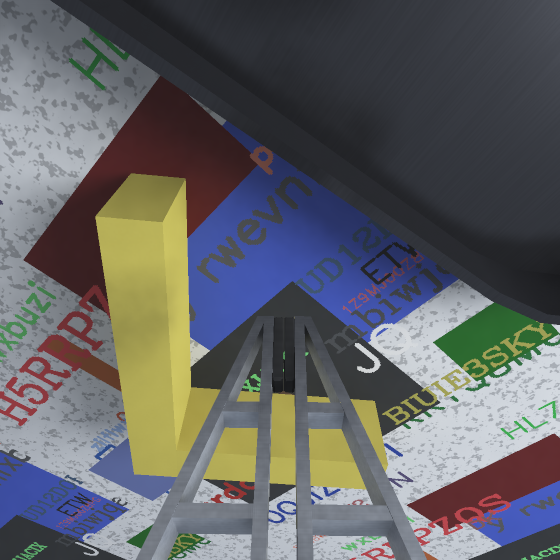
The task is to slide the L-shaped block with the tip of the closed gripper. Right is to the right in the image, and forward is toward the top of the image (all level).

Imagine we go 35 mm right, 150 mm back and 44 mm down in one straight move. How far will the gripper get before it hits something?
About 82 mm
